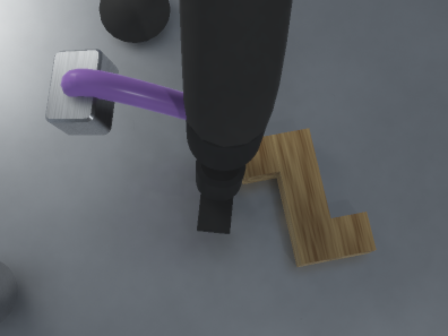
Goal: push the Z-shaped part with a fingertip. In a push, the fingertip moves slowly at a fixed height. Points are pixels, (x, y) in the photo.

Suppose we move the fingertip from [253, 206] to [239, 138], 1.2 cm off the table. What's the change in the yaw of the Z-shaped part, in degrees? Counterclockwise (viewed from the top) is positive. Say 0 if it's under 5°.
-29
